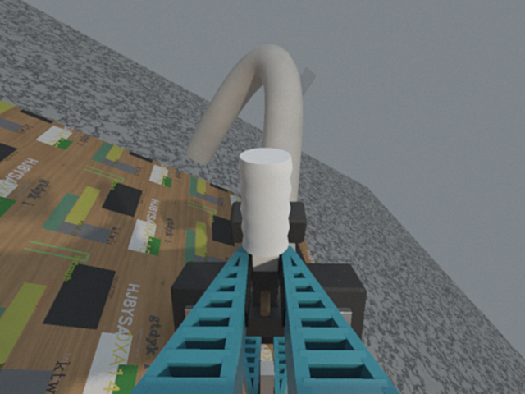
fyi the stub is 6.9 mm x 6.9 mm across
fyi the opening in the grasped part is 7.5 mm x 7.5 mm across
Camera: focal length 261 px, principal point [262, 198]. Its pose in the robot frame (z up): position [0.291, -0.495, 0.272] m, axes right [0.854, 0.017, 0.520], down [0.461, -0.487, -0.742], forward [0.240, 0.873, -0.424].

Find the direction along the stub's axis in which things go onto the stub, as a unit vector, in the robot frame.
[0.52, 0.00, -0.86]
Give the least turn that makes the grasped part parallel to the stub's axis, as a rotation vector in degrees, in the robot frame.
[0, 1, 0]
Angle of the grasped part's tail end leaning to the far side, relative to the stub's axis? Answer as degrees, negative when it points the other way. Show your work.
If it were straight, the grasped part would be seen about 36° from end-on
It's seen about 36° from end-on
Its tail end leans 36 - 36 = 0°
So: 0
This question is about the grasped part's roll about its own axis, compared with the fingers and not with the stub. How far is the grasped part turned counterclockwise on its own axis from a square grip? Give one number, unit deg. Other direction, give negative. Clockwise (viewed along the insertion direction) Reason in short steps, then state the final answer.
Across its leading end, its midline runs from [246, 319] to [284, 319]
Square in the fingers, that would run from [246, 319] to [284, 319]
So it's rolled about 0°
So: 0
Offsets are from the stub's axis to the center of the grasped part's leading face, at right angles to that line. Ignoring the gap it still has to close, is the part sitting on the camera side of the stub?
Yes
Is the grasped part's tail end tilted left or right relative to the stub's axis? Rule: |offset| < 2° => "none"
none
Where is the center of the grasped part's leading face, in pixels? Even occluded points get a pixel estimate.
[265, 319]
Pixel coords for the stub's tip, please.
[267, 367]
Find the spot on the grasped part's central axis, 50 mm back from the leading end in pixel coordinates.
[265, 224]
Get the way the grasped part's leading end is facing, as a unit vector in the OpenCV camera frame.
[0.00, 0.87, 0.48]
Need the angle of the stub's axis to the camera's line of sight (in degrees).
28°
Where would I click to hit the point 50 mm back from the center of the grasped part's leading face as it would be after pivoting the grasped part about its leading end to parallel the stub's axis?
[266, 224]
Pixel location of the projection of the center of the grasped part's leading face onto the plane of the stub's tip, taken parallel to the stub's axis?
[264, 369]
